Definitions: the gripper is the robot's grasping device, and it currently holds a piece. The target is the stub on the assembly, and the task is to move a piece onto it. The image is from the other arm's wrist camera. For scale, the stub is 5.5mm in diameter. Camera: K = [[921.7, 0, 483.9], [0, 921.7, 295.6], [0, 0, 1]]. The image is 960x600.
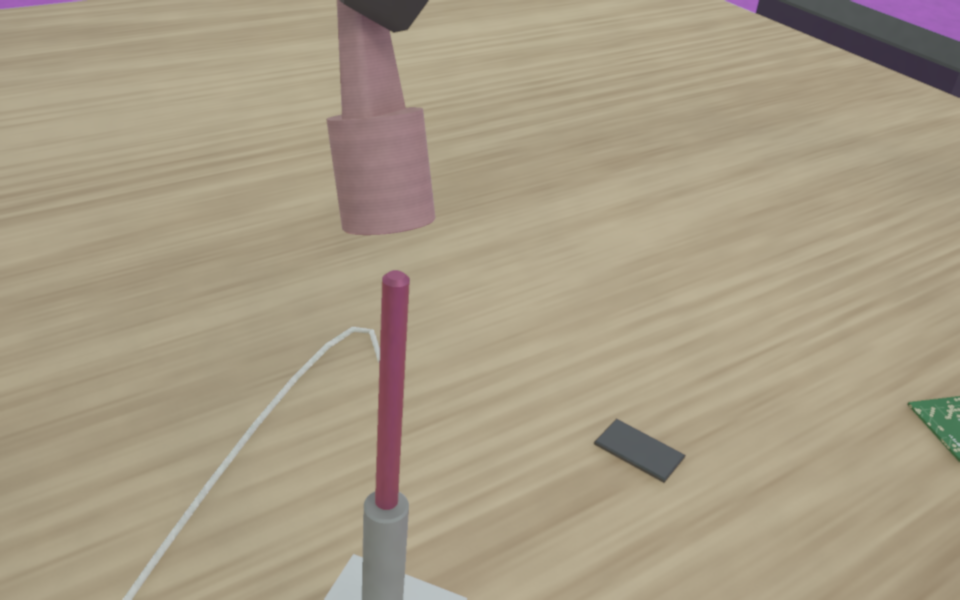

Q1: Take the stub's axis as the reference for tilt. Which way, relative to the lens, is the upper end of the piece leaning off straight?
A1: Away from the lens
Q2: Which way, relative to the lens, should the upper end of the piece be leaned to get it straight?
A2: Toward the lens
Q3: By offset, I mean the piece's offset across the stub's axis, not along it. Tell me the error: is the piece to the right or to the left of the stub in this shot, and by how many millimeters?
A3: To the left, 1.7 millimeters
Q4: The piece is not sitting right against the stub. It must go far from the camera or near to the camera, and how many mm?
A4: Far from the camera, by 2.9 mm.
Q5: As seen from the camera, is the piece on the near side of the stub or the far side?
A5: near
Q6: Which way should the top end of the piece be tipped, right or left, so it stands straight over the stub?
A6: It should be tipped right.
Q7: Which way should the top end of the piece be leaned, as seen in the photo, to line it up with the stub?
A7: Right
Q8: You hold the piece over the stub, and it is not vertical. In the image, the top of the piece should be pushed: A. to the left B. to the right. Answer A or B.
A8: B
